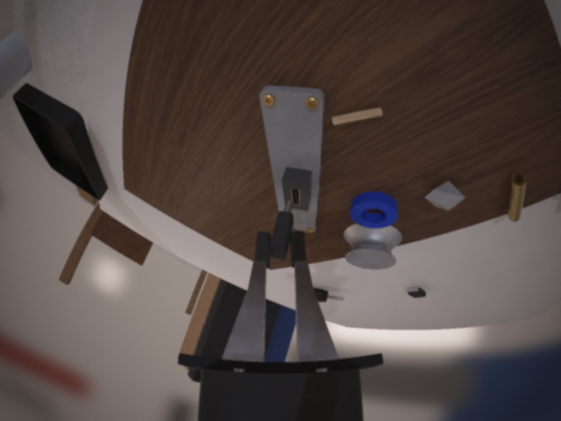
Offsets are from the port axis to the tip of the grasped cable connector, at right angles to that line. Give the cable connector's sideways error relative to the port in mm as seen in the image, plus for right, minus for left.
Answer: -1.9 mm

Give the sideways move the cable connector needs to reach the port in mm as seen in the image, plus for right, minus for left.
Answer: +1.9 mm

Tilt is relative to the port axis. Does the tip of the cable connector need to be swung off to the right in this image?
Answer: Yes.

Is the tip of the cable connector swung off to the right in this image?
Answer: No.

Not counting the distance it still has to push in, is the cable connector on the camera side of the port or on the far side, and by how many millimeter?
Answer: On the far side, 2.8 mm.
